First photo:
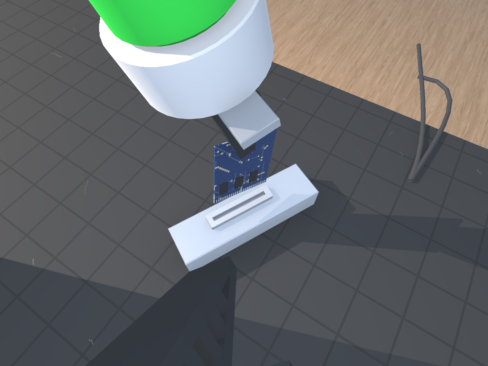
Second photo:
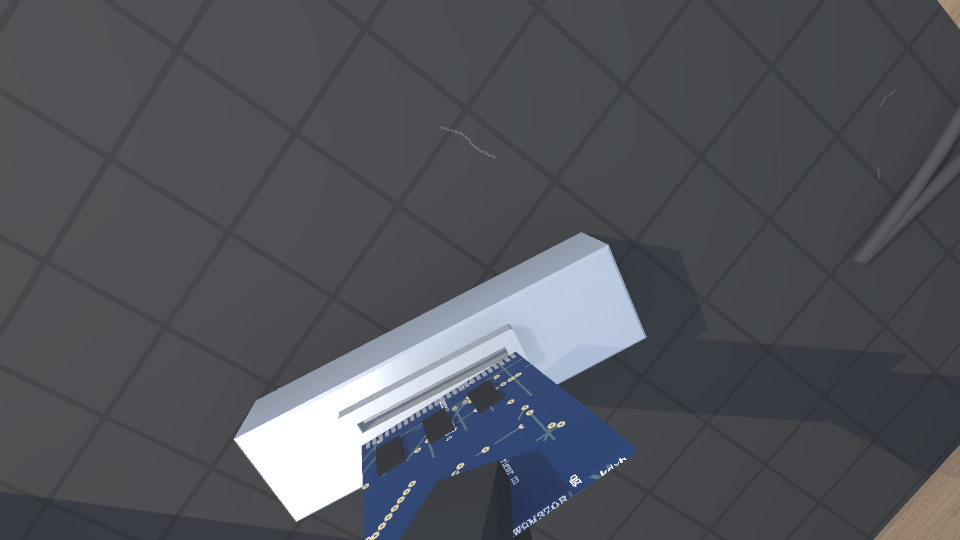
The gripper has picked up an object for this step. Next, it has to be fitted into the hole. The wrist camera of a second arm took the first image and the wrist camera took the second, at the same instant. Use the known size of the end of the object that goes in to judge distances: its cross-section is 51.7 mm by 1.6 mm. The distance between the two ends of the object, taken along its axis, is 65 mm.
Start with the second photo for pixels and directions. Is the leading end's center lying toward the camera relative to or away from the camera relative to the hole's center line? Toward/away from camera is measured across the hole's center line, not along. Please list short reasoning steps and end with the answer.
The second photo: leading end at [442, 399], hole at [434, 390]
The first photo: leading end at [240, 191], hole at [239, 205]
Let g be the gap along the axis, d the offset away from the second photo's camera, and s the offset to the right in the second photo
s ≈ 1.9 mm
In the second photo it looks 2.9 mm out along the axis: 0.47 g + 0.89 d - 0.01 s = 2.9
In the first photo it looks 11.8 mm out along the axis: 0.45 g - 0.88 d + 0.13 s = 11.8
Solving: g = 15.8 mm, d = -5.1 mm
=> Toward
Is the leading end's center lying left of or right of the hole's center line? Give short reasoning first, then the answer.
Leading end at [442, 399], hole at [434, 390]
Gap along the axis ≈ 15.8 mm
Pushed straight in, it lands at [438, 375]
Its miss has a component of 6.0 px right
Scale that way ≈ 3.11 px/mm
Offset = 6.0 / 3.11 = 1.9 mm
=> Right
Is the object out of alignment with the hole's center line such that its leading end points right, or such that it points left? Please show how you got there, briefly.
Leading end at [442, 399]
30 mm back along its center line: [464, 443]
If it were straight, that would be at [452, 462]
The difference has a component of 14.3 px right
At about 4.31 px/mm, that's 14.3 / 4.31 = 3.3 mm
Its back end leans asin(3.3 / 30) = 6° that way, so its leading end points left
=> Left
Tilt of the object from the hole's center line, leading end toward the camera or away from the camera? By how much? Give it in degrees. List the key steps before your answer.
If it were straight, the object would be seen about 29° from end-on
It's seen about 22° from end-on
Its back end leans 29 - 22 = 7° toward the camera, so its leading end points away from the camera
=> 7° away
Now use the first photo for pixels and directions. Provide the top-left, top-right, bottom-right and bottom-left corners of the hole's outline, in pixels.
[212, 217], [263, 190], [266, 193], [214, 220]
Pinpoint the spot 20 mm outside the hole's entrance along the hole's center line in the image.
[239, 194]
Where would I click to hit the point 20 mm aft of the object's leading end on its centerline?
[242, 176]
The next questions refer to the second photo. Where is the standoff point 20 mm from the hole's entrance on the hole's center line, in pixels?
[438, 423]
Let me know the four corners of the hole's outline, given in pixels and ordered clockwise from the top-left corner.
[357, 424], [505, 347], [509, 356], [363, 433]
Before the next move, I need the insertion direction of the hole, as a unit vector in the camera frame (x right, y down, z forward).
[-0.15, -0.24, 0.96]
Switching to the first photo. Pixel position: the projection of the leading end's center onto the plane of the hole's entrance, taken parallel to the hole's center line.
[240, 200]
